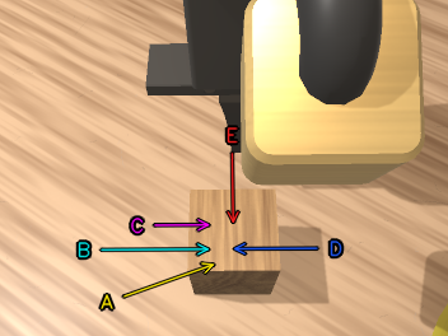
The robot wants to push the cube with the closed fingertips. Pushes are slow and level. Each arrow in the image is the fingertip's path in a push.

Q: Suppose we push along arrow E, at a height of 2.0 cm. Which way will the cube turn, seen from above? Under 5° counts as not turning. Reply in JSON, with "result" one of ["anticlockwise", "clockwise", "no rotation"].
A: {"result": "no rotation"}

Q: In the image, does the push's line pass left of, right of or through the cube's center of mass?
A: Through it

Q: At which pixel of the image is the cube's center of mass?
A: (232, 244)

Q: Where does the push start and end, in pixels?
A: From (232, 153) to (233, 221)
